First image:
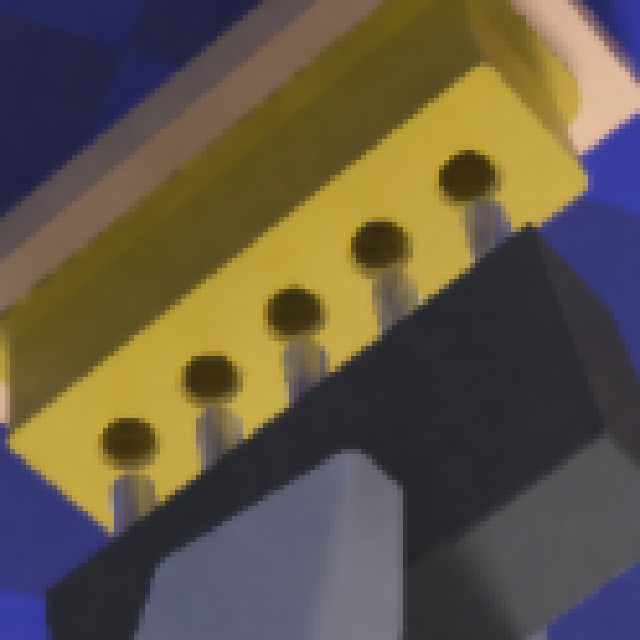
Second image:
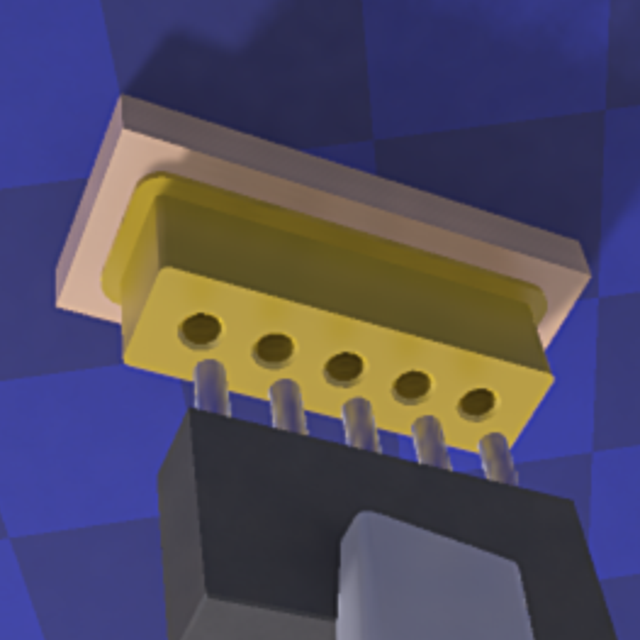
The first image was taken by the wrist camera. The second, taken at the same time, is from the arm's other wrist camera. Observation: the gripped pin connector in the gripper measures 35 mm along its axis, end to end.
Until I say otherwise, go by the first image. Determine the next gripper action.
It's lined up and straight, so push it straight in.
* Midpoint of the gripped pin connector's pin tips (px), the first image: [304, 358]
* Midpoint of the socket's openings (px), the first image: [293, 314]
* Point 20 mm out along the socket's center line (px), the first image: [325, 473]
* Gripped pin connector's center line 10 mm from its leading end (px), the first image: [320, 438]
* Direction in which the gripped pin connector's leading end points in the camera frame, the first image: [-0.14, -0.59, 0.80]
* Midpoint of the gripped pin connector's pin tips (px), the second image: [356, 408]
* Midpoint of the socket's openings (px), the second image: [345, 369]
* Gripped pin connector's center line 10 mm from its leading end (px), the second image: [370, 475]
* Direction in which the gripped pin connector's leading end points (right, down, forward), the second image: [-0.16, -0.72, 0.68]
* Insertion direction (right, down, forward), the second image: [-0.16, -0.72, 0.67]
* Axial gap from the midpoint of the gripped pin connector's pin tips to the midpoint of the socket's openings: 6.4 mm
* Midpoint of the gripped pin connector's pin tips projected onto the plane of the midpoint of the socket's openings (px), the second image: [348, 368]
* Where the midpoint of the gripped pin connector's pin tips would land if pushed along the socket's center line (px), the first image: [294, 310]
